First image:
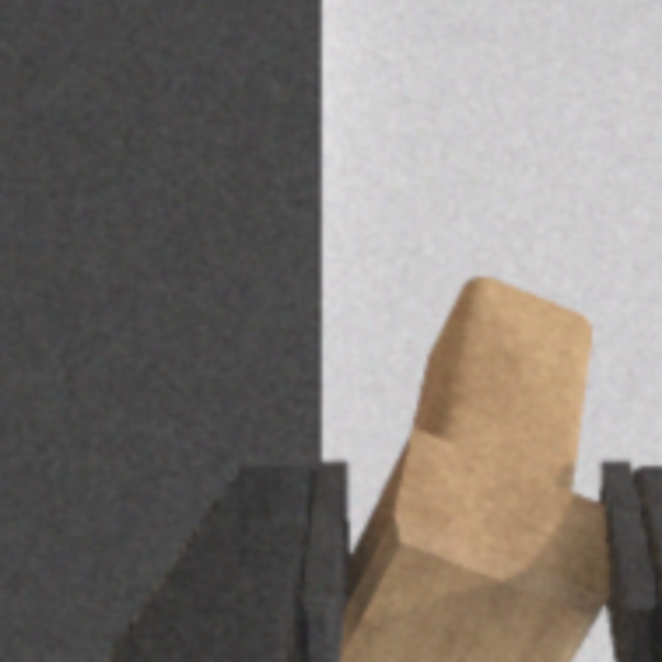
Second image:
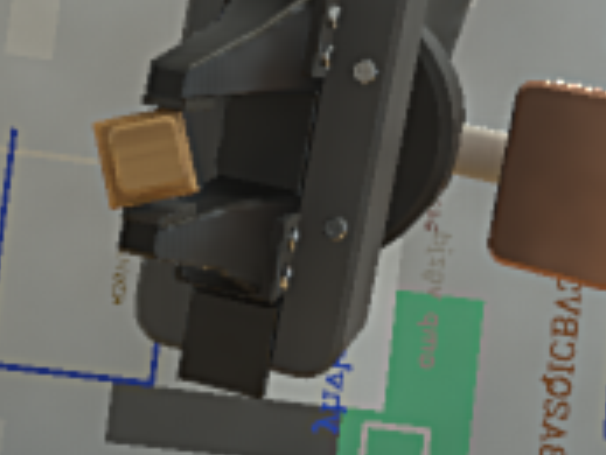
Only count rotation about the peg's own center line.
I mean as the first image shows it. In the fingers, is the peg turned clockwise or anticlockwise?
Clockwise
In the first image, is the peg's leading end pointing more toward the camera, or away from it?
Away
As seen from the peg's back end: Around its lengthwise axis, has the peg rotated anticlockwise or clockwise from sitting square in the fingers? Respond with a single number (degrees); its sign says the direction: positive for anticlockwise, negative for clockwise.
-22
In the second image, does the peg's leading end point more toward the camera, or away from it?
Toward
